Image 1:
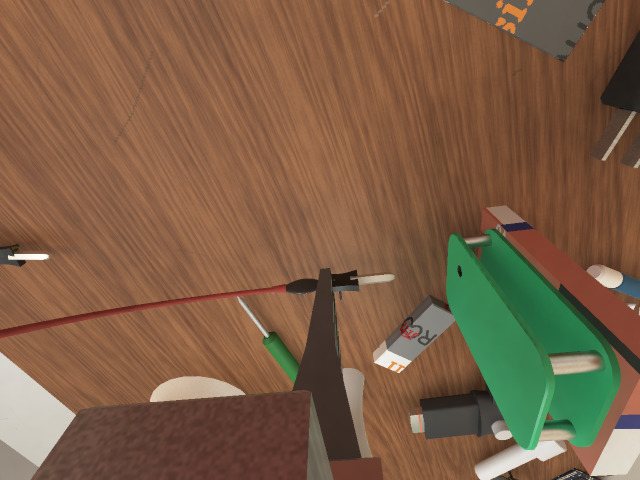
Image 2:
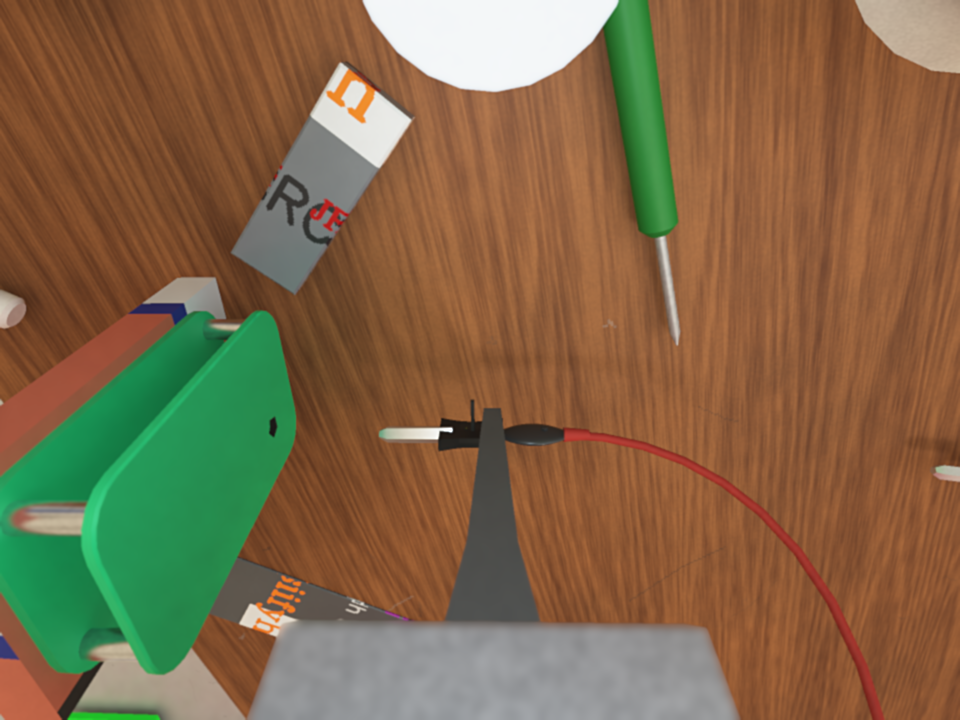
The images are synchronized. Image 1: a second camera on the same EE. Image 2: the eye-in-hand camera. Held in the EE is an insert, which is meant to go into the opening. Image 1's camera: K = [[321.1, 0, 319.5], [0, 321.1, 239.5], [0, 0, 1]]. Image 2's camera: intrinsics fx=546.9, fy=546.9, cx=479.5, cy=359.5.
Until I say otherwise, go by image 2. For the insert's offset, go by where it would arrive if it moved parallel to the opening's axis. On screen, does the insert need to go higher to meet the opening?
Yes
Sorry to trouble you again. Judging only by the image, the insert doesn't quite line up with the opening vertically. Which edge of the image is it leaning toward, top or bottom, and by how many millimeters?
Bottom, 1.6 mm
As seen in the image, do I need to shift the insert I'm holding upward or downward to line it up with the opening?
upward
